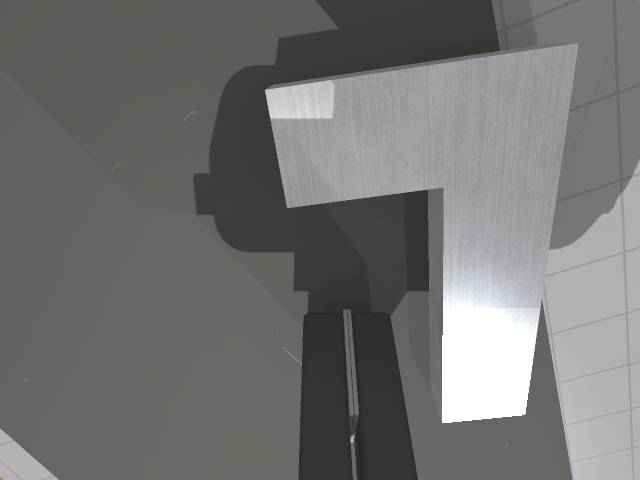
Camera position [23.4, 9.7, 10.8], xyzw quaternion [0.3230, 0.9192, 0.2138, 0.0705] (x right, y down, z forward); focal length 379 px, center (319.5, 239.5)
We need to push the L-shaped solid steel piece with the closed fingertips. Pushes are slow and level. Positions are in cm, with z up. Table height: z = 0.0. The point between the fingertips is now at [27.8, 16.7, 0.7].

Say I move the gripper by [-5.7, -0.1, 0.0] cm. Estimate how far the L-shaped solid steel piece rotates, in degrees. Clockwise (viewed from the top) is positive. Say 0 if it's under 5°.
-31

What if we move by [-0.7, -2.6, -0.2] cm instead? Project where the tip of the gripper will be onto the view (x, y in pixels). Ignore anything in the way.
[313, 259]

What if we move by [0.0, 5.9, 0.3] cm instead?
[438, 426]

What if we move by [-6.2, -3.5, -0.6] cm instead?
[447, 118]

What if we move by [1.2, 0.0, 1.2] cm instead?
[317, 370]
